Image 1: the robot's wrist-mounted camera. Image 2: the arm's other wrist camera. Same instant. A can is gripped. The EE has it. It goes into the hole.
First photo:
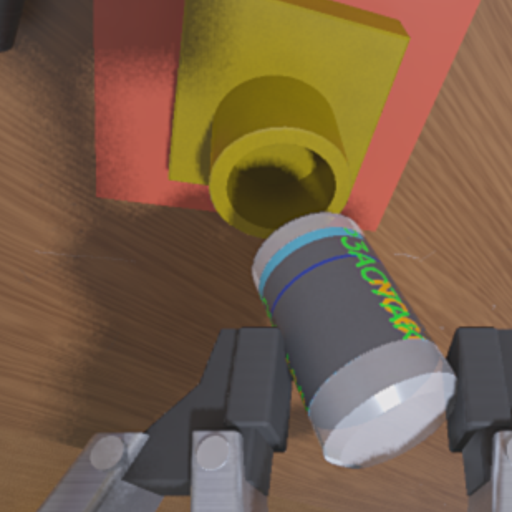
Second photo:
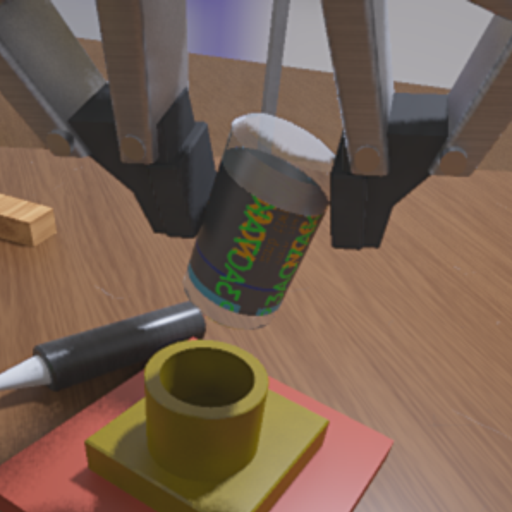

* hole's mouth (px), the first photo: (282, 189)
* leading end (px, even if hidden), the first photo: (306, 252)
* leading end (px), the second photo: (228, 301)
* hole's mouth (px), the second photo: (208, 375)
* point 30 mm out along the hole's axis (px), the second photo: (214, 284)
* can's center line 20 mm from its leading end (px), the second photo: (254, 237)
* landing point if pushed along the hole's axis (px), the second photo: (222, 375)
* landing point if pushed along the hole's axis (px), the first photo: (296, 182)
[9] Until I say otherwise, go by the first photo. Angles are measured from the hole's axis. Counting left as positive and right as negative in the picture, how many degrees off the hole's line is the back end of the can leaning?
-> -14°
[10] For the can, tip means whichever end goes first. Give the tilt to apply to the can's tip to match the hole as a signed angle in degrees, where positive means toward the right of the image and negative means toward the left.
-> +14°
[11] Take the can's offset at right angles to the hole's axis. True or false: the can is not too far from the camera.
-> True
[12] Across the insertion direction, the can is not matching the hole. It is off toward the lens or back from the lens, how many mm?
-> Toward the lens, 1.7 mm.
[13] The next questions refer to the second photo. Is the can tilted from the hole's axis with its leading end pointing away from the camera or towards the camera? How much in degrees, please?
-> 5° away
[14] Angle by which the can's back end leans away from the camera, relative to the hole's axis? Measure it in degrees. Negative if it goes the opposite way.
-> -5
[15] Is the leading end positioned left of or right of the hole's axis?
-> right
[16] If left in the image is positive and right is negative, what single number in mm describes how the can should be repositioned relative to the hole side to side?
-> +3.9 mm
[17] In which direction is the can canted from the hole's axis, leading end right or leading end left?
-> left
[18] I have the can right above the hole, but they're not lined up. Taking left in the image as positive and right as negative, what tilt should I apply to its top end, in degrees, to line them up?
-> 13°
